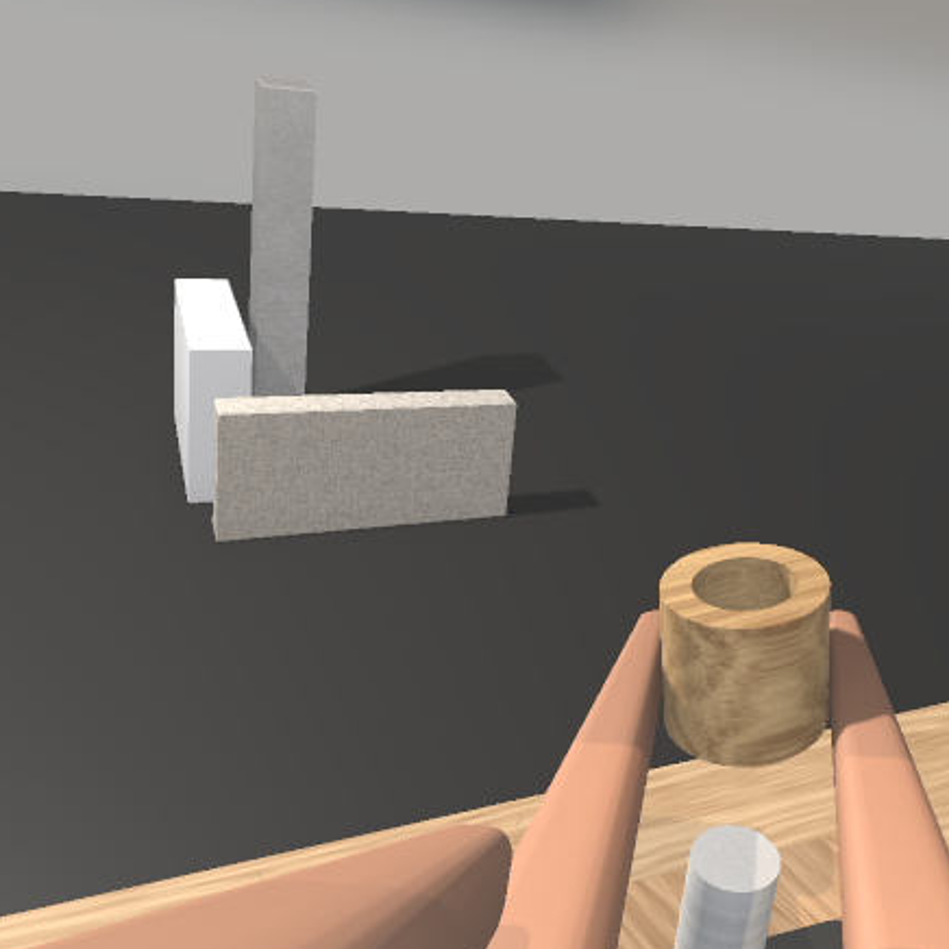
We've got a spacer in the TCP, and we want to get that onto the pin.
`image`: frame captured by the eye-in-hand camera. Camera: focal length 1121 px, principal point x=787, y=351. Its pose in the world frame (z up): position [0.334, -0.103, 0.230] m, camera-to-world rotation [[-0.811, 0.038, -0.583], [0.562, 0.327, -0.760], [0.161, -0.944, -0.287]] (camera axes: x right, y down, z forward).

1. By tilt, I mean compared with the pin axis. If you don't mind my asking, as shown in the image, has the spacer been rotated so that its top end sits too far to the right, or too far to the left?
Its top end sits 9° too far to the left.

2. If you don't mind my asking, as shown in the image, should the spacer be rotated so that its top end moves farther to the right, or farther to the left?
Its top end should move 9° farther to the right.

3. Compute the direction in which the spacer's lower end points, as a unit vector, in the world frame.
[-0.14, 0.08, -0.99]

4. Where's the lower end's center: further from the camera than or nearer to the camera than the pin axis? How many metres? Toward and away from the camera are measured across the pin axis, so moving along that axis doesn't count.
0.002 m further

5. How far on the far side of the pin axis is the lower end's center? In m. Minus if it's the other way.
0.002

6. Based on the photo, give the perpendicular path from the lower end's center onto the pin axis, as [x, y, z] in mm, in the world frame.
[-0.2, 2.9, 0.0]

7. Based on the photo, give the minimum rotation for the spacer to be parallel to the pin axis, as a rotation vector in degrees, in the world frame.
[-4, -8, 0]

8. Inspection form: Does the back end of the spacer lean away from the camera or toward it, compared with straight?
The back end leans 2° toward the camera.

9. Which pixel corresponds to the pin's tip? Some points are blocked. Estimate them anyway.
x=735, y=857

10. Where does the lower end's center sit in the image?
x=746, y=714

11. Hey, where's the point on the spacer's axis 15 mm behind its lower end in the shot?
x=745, y=619

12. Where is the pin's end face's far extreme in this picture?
x=740, y=826

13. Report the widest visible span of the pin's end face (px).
91

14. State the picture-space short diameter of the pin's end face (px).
65

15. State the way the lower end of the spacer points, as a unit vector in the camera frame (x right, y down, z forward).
[0.00, 0.95, 0.31]

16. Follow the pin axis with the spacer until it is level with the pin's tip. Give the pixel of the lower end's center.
x=723, y=844

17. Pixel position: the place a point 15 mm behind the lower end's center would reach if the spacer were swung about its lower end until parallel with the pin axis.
x=763, y=619
